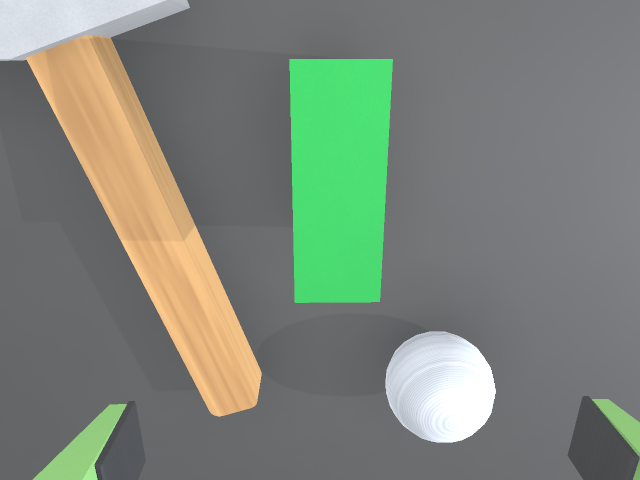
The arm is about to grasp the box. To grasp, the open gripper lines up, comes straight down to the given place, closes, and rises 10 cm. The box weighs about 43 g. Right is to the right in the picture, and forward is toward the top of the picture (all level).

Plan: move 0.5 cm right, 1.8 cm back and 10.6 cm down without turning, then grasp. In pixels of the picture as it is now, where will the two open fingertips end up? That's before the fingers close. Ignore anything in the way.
[240, 284] and [451, 283]

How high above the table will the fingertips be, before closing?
3.1 cm

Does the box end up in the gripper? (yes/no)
no

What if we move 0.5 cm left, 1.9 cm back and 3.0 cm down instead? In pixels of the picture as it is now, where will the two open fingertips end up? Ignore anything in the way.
[170, 405] and [491, 402]

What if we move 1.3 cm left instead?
[82, 431] and [517, 426]
